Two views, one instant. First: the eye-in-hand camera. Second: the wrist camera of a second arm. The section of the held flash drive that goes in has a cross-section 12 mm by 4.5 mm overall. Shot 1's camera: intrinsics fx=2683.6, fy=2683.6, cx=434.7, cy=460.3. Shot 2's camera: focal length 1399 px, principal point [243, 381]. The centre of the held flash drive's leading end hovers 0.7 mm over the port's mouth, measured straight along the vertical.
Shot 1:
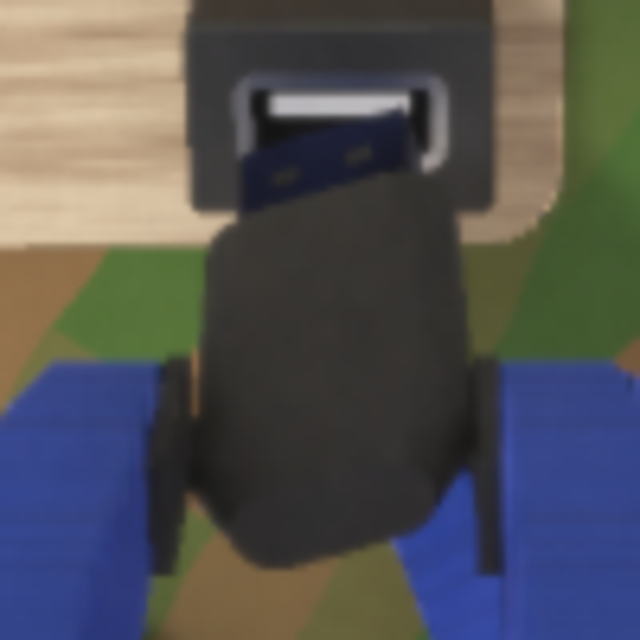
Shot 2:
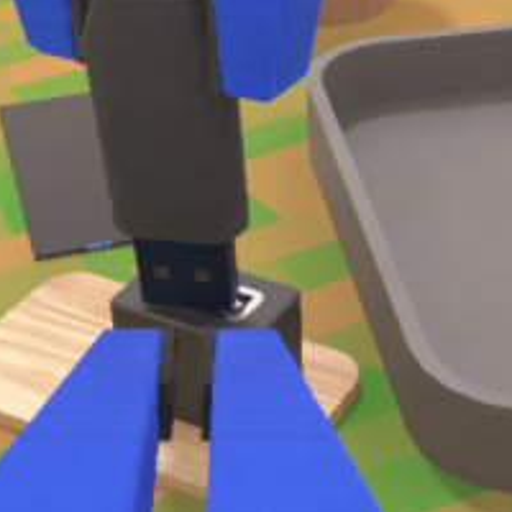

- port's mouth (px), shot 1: [341, 122]
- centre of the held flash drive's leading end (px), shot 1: [331, 156]
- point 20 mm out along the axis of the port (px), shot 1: [334, 236]
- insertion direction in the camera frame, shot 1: [-0.01, -0.47, 0.88]
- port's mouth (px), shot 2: [204, 294]
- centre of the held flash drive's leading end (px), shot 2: [191, 297]
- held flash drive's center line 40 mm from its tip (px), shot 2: [154, 18]
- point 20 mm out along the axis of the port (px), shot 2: [194, 158]
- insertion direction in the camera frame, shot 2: [0.05, 0.78, 0.62]
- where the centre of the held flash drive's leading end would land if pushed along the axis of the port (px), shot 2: [191, 301]
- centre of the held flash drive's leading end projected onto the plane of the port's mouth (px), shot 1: [332, 152]
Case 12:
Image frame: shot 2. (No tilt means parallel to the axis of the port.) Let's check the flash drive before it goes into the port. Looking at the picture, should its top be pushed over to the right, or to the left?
Right
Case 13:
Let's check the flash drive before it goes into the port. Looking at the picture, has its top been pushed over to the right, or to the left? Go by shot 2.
Left
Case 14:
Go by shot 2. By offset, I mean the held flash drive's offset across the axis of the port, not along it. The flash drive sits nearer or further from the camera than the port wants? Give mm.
Nearer, 1.4 mm.
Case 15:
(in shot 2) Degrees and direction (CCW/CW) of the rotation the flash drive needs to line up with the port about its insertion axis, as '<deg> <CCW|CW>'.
18 CW
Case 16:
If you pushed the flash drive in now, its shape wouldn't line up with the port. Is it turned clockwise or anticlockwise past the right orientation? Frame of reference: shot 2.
It's turned anticlockwise past it.
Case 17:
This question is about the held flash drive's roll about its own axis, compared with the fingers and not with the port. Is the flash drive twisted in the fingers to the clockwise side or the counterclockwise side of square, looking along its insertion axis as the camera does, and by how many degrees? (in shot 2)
the counterclockwise side, 18 degrees
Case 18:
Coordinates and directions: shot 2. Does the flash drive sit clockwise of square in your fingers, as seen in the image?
No
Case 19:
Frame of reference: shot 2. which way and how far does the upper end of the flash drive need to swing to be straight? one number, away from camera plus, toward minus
+5°
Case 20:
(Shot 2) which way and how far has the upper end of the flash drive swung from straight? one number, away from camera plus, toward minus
-5°
